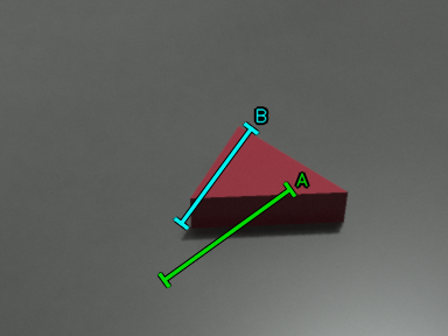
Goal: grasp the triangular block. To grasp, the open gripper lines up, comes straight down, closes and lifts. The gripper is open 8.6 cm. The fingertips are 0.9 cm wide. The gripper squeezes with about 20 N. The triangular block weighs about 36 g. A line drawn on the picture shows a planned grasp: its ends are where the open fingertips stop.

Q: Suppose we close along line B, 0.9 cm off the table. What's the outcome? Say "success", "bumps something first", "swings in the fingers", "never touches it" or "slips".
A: success
